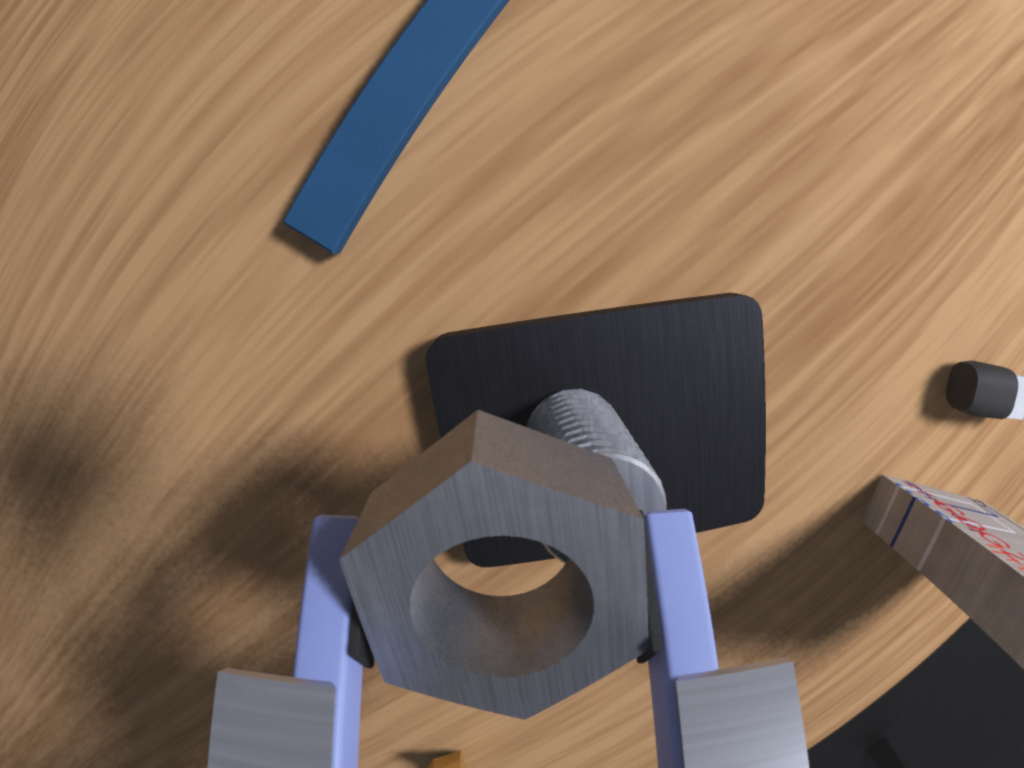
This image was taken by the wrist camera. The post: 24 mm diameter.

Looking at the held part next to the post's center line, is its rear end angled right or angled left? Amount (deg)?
0 degrees

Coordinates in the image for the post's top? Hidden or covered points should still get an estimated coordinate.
(602, 517)

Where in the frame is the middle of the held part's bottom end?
(501, 537)

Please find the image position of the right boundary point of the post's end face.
(663, 504)

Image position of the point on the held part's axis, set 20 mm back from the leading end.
(502, 611)

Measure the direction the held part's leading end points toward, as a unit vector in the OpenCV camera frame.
[-0.02, -0.25, 0.97]

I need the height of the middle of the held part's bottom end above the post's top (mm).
3.8 mm

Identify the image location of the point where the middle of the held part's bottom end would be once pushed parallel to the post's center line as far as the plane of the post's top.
(501, 525)

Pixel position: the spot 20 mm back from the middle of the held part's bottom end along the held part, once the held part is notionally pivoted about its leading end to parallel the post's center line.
(501, 611)

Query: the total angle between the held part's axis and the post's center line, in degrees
0 degrees
